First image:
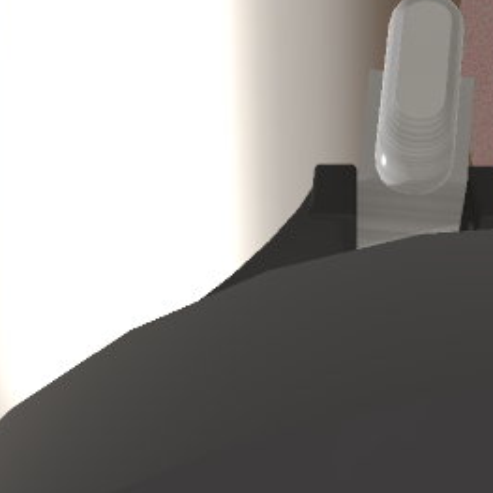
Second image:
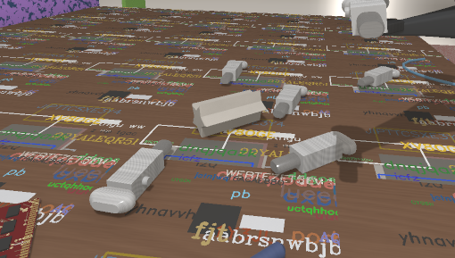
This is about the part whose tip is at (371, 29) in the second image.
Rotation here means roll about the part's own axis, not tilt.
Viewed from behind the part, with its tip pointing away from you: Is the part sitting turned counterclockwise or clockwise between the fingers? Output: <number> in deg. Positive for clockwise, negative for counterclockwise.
5

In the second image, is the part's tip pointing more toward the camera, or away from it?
toward
